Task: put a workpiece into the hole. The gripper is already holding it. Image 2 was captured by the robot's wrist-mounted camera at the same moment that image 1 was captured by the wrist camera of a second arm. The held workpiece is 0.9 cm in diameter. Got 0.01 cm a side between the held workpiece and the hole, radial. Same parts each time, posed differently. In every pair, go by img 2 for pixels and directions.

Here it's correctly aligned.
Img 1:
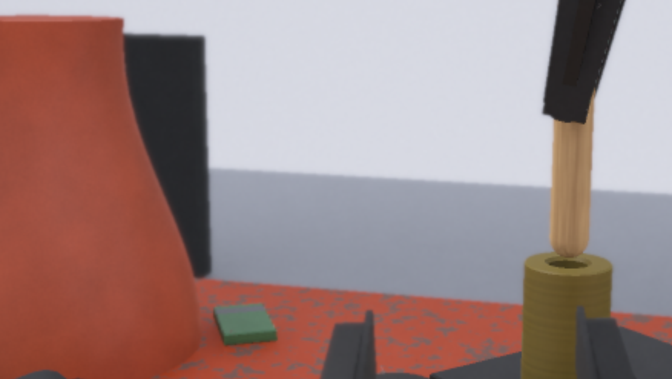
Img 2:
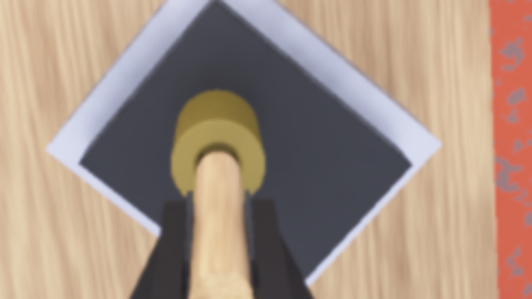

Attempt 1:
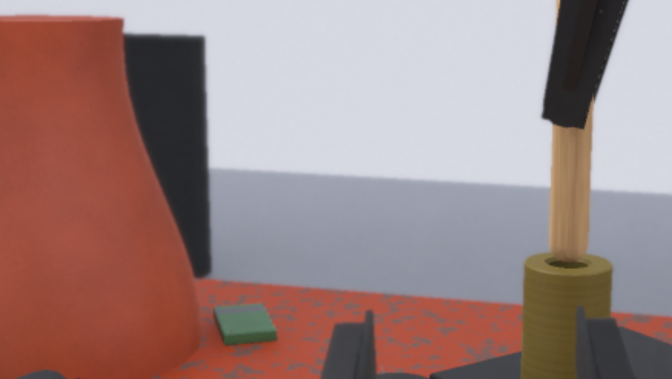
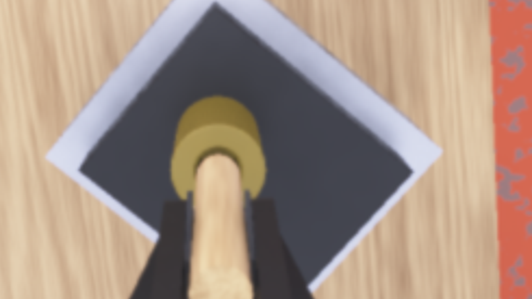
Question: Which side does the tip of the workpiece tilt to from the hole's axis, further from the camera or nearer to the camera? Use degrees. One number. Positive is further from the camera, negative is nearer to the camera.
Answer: +0.1

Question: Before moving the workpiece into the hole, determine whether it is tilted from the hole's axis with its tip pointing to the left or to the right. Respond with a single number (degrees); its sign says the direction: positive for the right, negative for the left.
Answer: 0.0

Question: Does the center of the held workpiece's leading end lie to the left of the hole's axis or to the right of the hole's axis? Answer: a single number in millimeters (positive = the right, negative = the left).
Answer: 0.0

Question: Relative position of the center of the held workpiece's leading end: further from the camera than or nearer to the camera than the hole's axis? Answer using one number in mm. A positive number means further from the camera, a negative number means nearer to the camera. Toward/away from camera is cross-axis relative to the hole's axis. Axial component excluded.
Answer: -0.1
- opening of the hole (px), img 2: [218, 171]

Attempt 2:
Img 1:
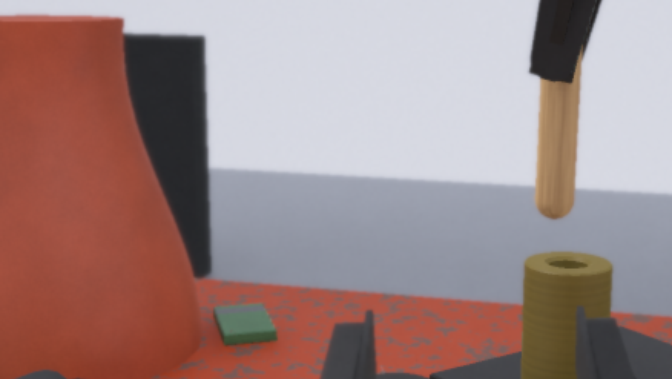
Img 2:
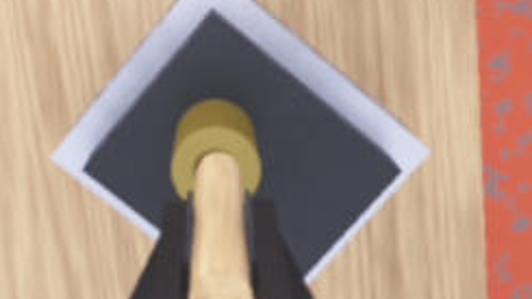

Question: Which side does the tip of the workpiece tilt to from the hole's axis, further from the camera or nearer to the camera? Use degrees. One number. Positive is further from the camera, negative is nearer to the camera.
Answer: -0.9

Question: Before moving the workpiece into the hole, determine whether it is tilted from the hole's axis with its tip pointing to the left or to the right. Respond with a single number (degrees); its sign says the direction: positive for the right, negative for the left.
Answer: +0.2

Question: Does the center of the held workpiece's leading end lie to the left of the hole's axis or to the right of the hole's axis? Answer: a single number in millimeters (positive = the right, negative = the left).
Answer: +0.5

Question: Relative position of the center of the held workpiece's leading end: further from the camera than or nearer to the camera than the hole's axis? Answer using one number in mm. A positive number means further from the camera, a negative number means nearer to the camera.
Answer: -3.8
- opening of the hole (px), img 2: [215, 170]

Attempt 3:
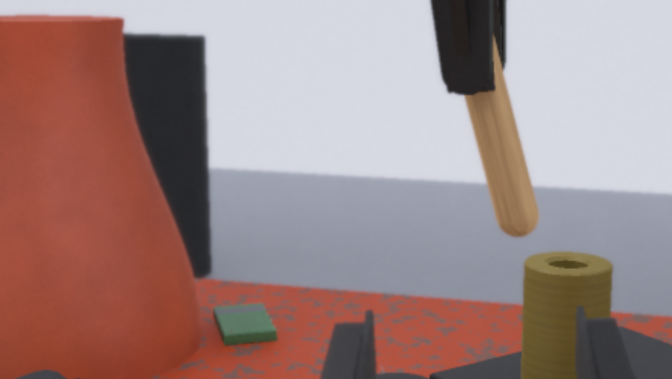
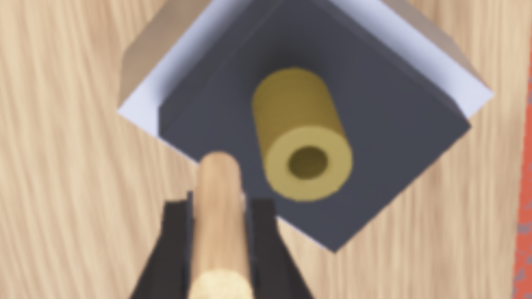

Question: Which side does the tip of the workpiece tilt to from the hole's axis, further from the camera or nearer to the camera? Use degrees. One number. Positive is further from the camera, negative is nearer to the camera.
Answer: +15.7

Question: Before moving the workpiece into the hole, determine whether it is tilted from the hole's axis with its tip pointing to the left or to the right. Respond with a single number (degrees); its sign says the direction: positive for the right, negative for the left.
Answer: 0.0

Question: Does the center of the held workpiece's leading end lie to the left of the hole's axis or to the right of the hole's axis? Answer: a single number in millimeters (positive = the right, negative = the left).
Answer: -19.8

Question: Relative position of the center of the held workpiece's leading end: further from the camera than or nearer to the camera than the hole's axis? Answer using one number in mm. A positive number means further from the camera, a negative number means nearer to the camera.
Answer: -11.1
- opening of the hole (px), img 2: [308, 165]

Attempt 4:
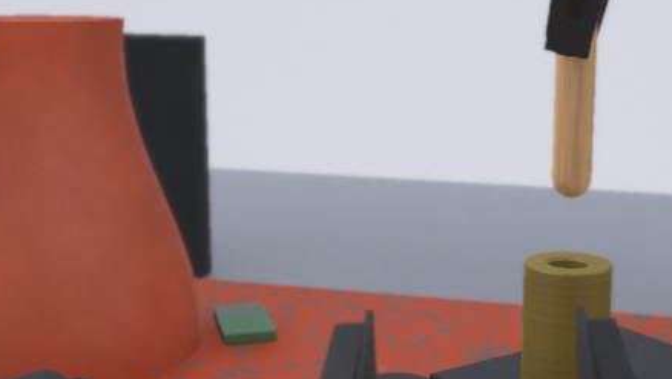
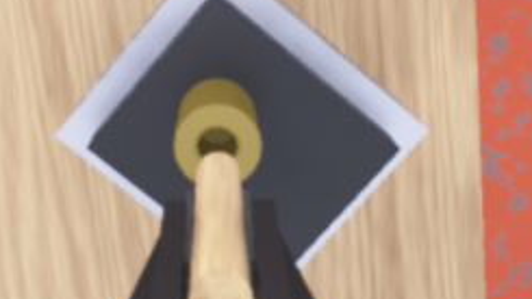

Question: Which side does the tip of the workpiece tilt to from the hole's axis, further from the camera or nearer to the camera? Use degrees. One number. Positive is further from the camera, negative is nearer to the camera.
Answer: 0.0

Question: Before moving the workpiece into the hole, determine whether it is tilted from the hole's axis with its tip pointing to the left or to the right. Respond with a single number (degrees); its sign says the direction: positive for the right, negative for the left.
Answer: 0.0

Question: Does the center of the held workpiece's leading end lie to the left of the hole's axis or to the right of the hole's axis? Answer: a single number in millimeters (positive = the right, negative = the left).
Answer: 0.0

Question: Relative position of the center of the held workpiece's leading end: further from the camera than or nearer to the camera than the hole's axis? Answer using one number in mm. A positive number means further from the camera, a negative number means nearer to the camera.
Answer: 0.0
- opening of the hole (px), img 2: [217, 147]

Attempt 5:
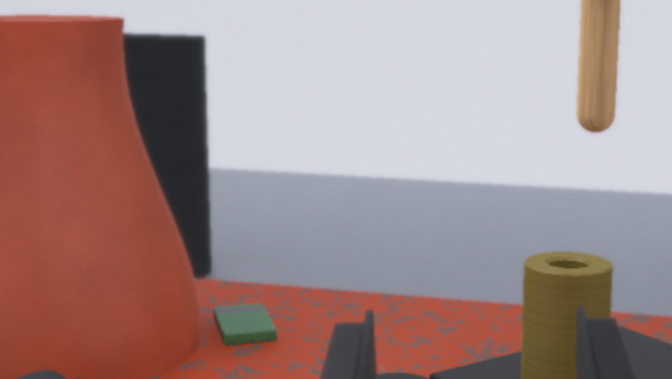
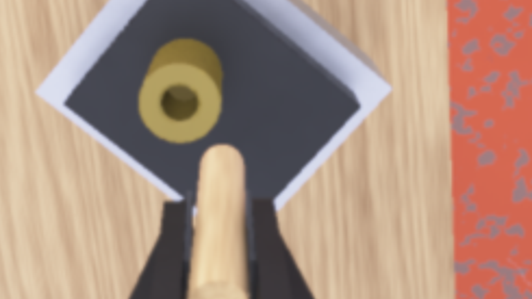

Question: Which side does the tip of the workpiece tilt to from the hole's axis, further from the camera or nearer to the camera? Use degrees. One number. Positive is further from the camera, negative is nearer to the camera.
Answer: -0.2

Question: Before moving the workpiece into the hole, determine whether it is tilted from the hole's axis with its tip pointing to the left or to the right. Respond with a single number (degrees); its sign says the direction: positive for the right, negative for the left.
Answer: -0.1

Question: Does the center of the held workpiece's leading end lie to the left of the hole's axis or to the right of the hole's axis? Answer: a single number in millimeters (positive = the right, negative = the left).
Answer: +11.3

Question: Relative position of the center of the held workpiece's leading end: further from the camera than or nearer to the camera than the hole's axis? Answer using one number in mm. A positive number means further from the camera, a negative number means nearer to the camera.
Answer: +2.5
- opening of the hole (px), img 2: [179, 104]
